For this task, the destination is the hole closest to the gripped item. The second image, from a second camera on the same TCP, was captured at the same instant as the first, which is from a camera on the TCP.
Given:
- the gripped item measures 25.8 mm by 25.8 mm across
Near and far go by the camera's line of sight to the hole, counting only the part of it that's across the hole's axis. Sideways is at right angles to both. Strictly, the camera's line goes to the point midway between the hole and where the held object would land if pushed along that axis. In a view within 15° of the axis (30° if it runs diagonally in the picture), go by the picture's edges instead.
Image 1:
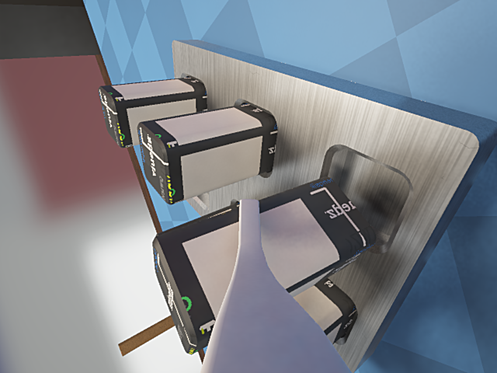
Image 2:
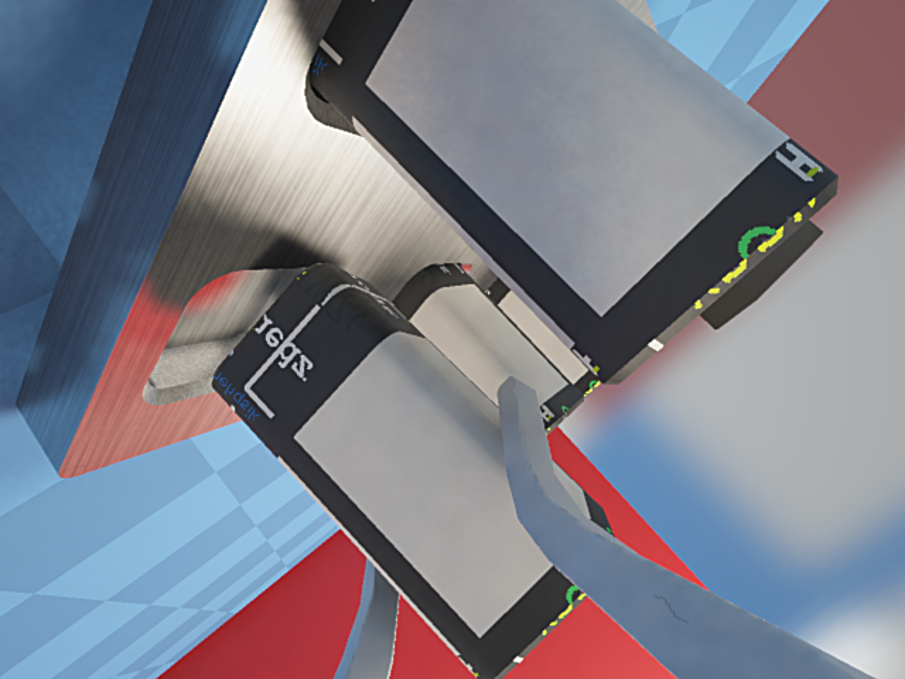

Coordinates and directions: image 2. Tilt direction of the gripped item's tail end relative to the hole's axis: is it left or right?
Right
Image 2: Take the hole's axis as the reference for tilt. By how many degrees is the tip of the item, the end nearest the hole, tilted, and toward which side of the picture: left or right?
5° to the left
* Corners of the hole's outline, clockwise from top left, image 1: [332, 145], [411, 183], [379, 253], [316, 210]
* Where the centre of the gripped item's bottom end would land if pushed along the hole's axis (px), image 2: [274, 300]
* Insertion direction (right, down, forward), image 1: [0.80, -0.30, 0.52]
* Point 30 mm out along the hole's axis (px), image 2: [354, 469]
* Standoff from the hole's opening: 6 mm
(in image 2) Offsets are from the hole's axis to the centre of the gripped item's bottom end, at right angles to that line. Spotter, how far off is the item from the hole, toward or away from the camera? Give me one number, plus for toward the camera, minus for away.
+5 mm
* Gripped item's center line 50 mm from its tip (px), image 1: [195, 287]
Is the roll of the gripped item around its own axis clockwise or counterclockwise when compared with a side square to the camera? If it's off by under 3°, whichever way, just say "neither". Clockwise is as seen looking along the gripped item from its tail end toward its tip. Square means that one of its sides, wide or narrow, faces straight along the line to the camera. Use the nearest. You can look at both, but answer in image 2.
Counterclockwise
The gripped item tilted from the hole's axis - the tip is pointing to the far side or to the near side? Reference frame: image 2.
Near side
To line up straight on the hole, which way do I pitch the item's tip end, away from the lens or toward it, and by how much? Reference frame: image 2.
Away from the lens, 3°
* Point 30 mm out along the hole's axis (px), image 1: [289, 233]
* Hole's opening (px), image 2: [248, 335]
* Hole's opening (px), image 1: [355, 199]
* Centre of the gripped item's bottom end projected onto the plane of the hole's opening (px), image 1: [346, 216]
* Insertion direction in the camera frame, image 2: [-0.65, -0.72, 0.23]
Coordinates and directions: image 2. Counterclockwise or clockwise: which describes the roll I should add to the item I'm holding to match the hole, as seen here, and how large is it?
Counterclockwise, 21°.
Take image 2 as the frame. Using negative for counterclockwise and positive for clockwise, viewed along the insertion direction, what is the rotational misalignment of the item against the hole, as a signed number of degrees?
+21°
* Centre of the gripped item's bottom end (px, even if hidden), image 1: [334, 223]
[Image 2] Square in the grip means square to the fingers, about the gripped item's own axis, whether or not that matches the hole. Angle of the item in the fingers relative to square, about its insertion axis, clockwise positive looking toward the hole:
+21°
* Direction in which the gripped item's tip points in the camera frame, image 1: [0.85, -0.28, 0.44]
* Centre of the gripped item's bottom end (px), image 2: [296, 328]
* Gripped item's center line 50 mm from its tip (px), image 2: [518, 554]
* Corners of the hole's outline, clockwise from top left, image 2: [210, 281], [339, 274], [274, 370], [146, 403]
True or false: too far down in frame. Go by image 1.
True
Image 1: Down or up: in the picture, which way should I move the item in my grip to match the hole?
up
